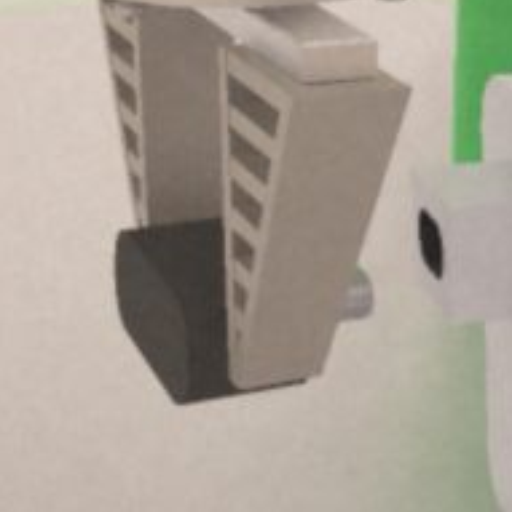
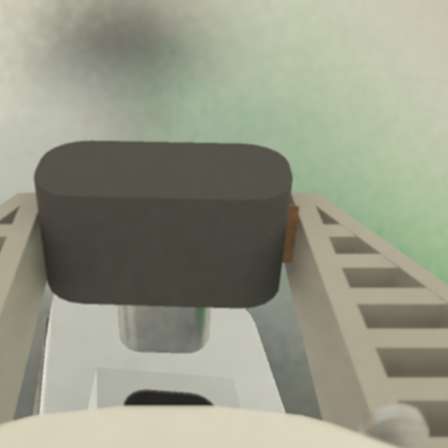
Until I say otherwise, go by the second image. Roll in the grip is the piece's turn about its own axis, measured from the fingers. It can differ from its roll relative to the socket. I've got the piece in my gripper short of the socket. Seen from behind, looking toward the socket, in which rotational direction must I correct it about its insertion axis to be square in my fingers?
Counter-clockwise
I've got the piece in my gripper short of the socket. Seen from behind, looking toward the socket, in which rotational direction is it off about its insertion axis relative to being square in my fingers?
Clockwise
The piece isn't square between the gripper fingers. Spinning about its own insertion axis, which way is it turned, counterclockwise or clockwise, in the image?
clockwise
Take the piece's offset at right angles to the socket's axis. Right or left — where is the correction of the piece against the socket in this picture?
Right
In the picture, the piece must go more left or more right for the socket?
More right
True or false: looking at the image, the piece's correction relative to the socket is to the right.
True
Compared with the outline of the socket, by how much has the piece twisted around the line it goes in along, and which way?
Clockwise, 8°.
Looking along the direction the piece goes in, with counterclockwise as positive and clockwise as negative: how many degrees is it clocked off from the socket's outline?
-8°
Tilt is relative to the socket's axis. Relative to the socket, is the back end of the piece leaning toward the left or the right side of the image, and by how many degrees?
Toward the left side, 11 degrees
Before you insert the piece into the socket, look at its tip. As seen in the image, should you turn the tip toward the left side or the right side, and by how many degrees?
The left side, 11 degrees
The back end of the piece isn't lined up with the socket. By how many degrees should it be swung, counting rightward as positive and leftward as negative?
+11°
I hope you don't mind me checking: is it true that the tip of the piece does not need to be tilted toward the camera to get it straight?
No
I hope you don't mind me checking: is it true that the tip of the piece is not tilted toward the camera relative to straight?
Yes
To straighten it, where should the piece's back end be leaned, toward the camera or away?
It should be leaned away from the camera.
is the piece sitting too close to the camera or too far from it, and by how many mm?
too far from the camera, 3.2 mm
